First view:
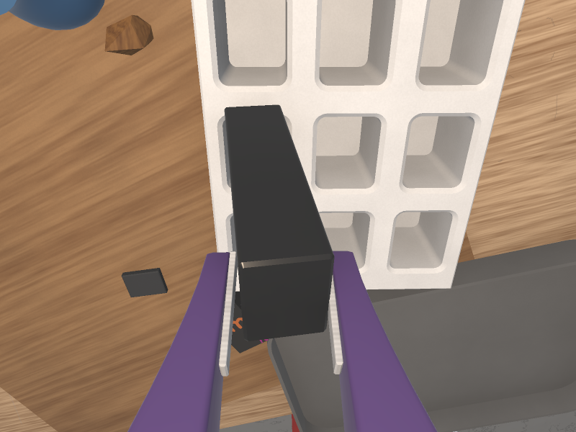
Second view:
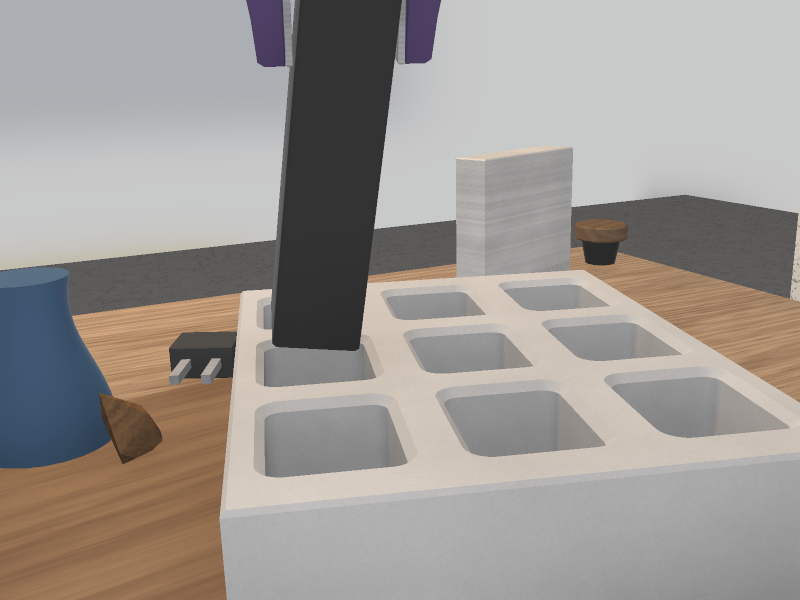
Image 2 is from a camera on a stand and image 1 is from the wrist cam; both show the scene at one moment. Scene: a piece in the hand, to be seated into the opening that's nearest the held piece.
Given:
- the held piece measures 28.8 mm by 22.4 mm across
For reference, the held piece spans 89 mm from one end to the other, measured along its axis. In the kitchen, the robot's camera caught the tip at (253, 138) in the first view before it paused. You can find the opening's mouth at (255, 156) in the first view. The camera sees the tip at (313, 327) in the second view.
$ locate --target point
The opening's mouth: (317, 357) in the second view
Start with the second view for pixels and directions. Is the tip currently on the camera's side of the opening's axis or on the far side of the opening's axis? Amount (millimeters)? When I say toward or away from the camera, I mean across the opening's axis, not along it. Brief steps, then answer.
The second view: tip at (313, 327), opening at (317, 357)
The first view: tip at (253, 138), opening at (255, 156)
Let g be the gap along the axis, d the offset away from the second view's camera, and s the offset to the right in the second view
s ≈ -0.6 mm
In the second view it looks 8.3 mm out along the axis: 0.95 g + 0.32 d = 8.3
In the first view it looks -7.5 mm out along the axis: 0.37 g - 0.92 d - 0.1 s = -7.5
Solving: g = 5.3 mm, d = 10.3 mm
So: far side, 10.3 mm

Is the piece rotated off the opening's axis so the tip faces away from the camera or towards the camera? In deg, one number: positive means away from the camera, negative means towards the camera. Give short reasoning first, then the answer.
If it were straight, the piece would be seen about 73° from end-on
It's seen about 66° from end-on
Its tail end leans 73 - 66 = 7° towards the camera, so its tip points away from the camera
So: +7

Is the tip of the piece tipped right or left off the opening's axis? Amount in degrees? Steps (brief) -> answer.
Tip at (313, 327)
50 mm back along its center line: (331, 144)
If it were straight, that would be at (302, 139)
The difference has a component of 27.9 px right
At about 3.99 px/mm, that's 27.9 / 3.99 = 7.0 mm
Its tail end leans asin(7.0 / 50) = 8° that way, so its tip points left
So: left, 8°
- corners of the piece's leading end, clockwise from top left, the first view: (226, 108), (278, 105), (278, 164), (231, 167)
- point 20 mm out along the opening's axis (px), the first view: (253, 175)
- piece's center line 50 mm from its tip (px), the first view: (268, 209)
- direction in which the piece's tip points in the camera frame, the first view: [-0.16, -0.60, 0.78]
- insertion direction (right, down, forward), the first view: [-0.02, -0.50, 0.87]
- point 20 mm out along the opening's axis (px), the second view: (313, 283)
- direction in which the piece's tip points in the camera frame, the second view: [-0.13, 0.92, 0.37]
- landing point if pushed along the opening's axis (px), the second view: (314, 345)
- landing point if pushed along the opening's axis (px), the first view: (254, 134)
